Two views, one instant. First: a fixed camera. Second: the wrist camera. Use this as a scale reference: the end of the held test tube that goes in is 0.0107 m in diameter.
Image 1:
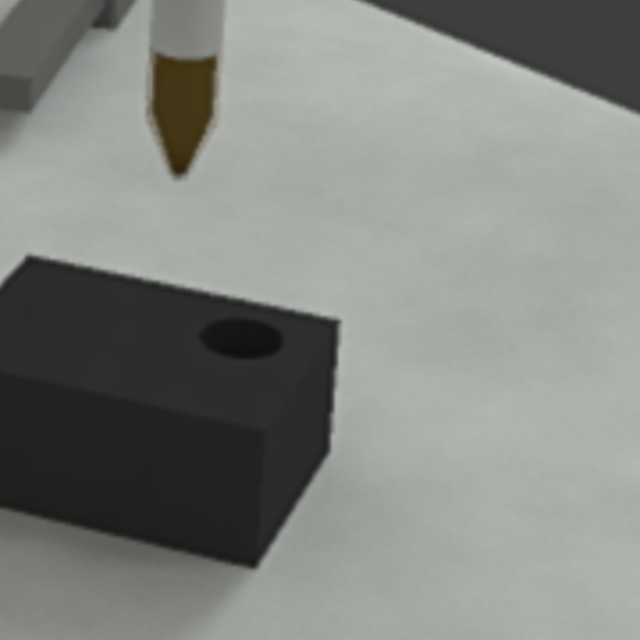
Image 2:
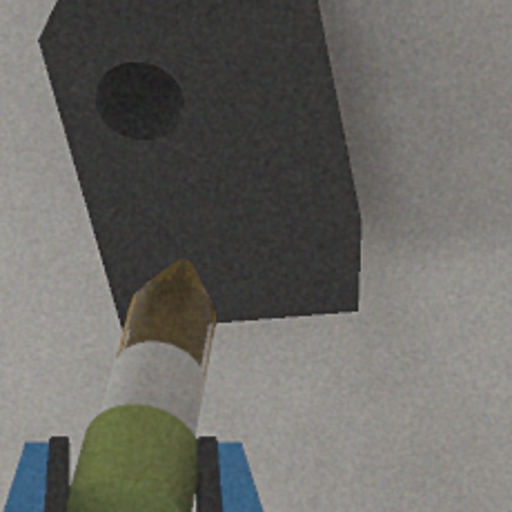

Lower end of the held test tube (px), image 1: (178, 177)
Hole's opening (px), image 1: (242, 338)
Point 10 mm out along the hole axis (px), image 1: (245, 280)
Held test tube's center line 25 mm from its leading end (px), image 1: (187, 21)
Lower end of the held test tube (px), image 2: (183, 267)
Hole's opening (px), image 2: (139, 101)
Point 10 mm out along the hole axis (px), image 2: (128, 137)
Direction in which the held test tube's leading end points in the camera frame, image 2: [0.17, -0.44, 0.88]
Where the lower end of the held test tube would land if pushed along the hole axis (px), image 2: (209, 146)
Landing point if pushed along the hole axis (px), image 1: (169, 351)
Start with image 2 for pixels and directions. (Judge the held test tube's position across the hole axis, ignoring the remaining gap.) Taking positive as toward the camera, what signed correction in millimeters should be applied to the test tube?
+4.2 mm
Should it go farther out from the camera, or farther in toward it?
Farther in toward the camera, 4.2 mm.
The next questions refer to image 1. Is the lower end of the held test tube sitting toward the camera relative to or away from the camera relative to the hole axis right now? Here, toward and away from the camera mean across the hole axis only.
Toward
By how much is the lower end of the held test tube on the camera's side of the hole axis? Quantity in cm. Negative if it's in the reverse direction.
0.56
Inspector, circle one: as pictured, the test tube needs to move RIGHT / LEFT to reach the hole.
Right
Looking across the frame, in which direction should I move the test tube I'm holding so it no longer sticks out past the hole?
To the right.
